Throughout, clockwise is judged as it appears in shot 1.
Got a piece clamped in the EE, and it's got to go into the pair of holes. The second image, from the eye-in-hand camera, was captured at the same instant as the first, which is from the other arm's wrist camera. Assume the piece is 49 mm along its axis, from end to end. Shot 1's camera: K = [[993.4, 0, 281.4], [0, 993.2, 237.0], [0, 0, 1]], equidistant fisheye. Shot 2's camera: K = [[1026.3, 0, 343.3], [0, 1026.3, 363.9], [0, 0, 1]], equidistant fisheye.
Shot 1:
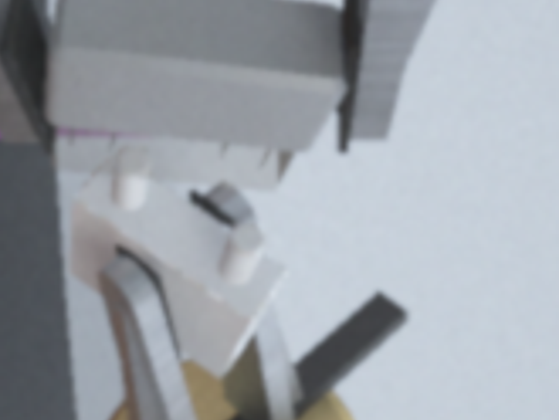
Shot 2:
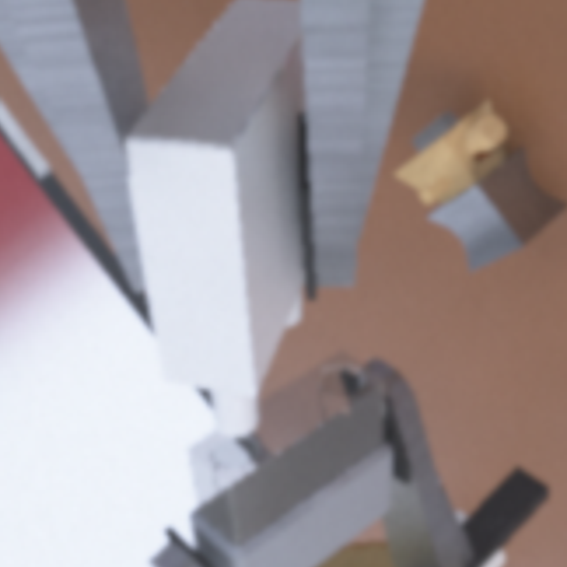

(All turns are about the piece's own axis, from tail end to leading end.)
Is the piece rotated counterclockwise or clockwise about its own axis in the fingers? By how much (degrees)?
Counterclockwise, 14.5°
